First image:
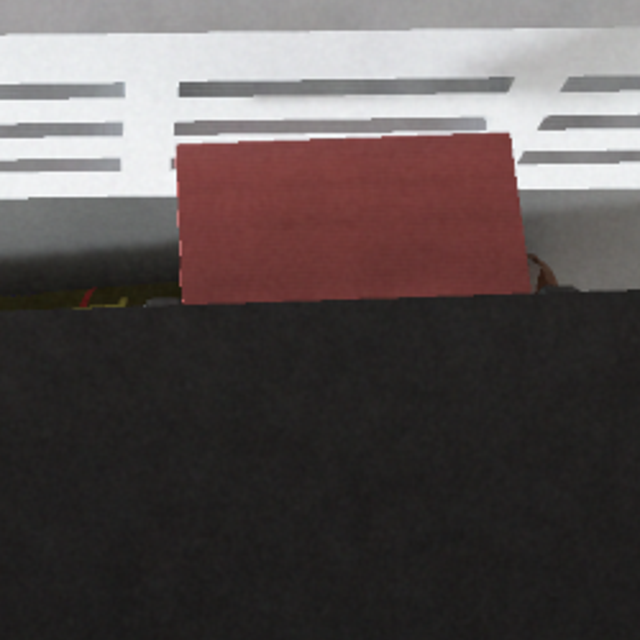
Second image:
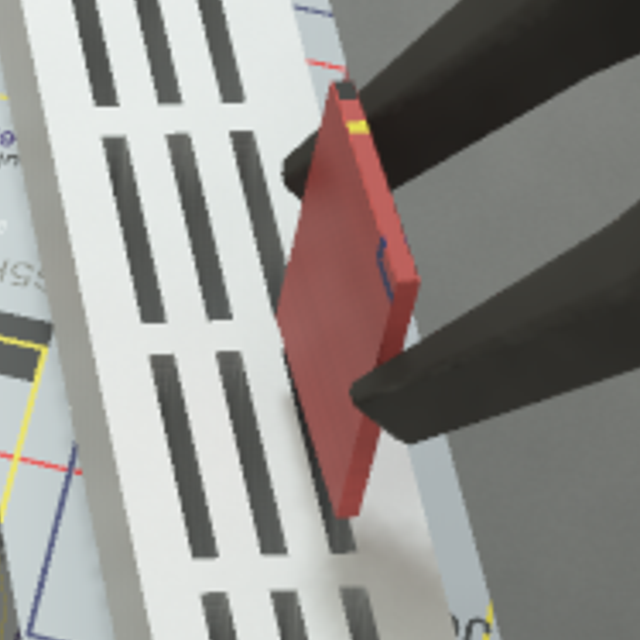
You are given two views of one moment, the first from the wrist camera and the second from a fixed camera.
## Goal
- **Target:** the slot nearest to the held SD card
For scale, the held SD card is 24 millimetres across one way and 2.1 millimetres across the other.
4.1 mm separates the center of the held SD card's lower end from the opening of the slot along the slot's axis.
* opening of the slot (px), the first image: [345, 87]
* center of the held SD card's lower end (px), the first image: [341, 142]
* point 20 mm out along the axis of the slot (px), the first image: [367, 348]
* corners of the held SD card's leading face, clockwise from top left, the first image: [175, 142], [510, 130], [504, 143], [175, 155]
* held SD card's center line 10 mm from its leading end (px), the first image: [352, 271]
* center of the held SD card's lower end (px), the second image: [315, 416]
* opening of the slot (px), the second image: [318, 449]
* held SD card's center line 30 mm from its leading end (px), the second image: [371, 194]
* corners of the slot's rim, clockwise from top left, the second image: [281, 349], [307, 348], [357, 552], [330, 553]
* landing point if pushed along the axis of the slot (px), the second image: [309, 445]
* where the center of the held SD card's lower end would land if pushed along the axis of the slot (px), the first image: [337, 92]
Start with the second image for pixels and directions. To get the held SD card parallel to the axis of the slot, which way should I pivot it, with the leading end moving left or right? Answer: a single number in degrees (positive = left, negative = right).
-1
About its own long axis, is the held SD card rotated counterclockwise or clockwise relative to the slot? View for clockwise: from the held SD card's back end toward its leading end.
counterclockwise
